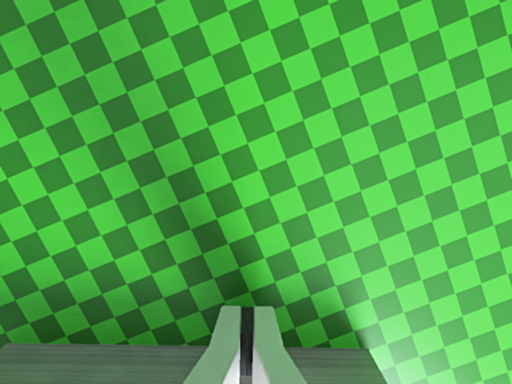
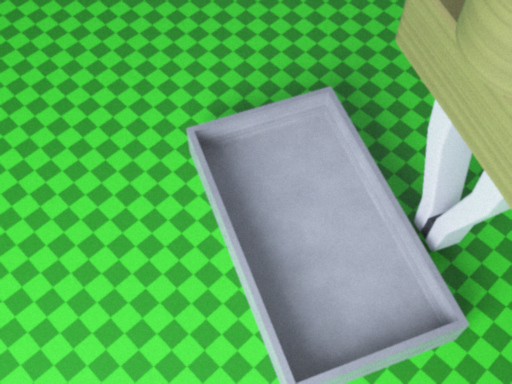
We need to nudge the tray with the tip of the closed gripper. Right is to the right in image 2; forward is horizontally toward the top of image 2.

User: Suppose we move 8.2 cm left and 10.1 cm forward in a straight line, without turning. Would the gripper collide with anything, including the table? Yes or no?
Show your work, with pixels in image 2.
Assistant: Path of the gripper's tip: (436, 230) to (295, 101)
Height above the table: 1.2 cm to 1.2 cm
After 3.0 cm, a finger hits the tray at (386, 201).
Answer: Yes
